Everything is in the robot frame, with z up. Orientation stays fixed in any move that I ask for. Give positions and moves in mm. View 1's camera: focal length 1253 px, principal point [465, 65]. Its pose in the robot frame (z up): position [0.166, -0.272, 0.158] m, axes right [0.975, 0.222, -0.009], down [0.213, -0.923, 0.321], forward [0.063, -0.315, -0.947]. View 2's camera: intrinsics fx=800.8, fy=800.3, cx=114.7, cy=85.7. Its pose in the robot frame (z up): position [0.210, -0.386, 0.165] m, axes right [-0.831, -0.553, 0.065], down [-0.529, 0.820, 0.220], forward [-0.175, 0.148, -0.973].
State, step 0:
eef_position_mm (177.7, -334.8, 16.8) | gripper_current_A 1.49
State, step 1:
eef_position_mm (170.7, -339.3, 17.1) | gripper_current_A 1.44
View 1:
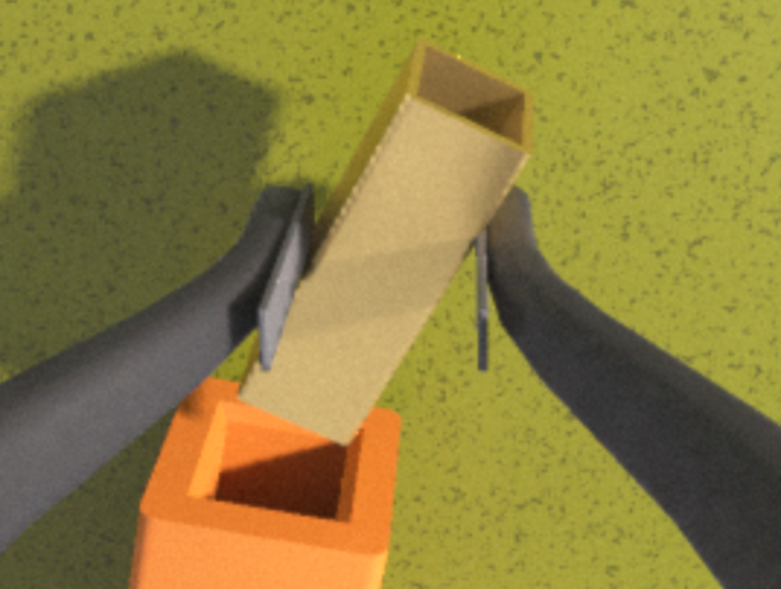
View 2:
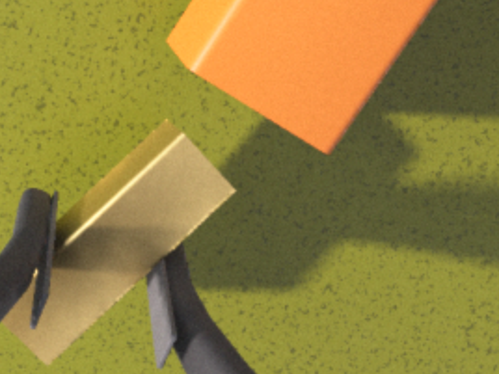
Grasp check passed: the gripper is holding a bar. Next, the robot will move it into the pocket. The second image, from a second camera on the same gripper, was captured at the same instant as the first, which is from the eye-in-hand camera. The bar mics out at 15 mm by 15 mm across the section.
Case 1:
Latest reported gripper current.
1.44 A
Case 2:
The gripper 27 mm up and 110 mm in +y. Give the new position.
(170.7, -229.3, 44.1)
